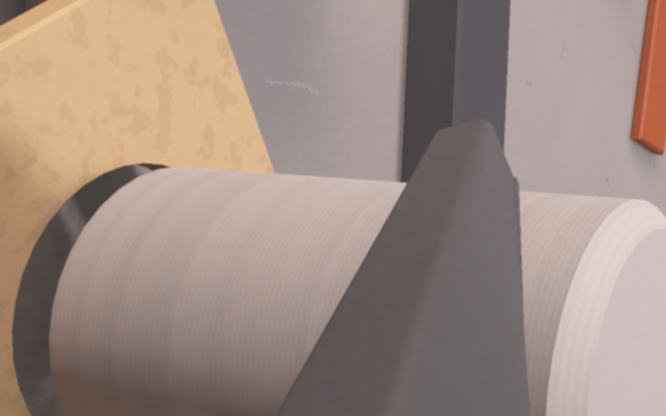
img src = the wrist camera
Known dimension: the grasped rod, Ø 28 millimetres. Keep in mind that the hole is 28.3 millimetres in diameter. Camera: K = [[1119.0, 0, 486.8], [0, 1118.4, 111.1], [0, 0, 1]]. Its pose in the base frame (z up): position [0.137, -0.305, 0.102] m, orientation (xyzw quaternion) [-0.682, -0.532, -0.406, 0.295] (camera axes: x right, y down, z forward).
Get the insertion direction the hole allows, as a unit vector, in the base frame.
[0.00, 0.00, -1.00]

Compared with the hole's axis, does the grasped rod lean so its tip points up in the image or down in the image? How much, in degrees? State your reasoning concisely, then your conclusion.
Tip at (156, 311)
50 mm back along its center line: (649, 390)
If it were straight, that would be at (647, 392)
The difference has a component of 2.5 px up in the image
At about 13.92 px/mm, that's 2.5 / 13.92 = 0.2 mm
Its back end leans asin(0.2 / 50) = 0° that way
Answer: 0°

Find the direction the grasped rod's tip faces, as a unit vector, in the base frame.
[0.00, -0.01, -1.00]

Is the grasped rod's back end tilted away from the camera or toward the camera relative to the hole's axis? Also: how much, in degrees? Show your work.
Tip at (156, 311)
50 mm back along its center line: (649, 390)
If it were straight, that would be at (647, 392)
The difference has a component of 2.3 px away from the camera
At about 4.82 px/mm, that's 2.3 / 4.82 = 0.5 mm
Its back end leans asin(0.5 / 50) = 1° that way, so its tip points toward the camera
Answer: 1° away

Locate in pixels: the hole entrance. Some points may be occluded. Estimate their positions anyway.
(138, 309)

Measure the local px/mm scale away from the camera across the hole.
7.7

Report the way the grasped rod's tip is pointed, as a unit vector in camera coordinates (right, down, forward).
[-0.87, -0.03, 0.49]

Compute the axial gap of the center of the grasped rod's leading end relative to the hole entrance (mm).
2.4

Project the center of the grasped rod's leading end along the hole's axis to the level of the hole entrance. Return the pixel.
(138, 308)
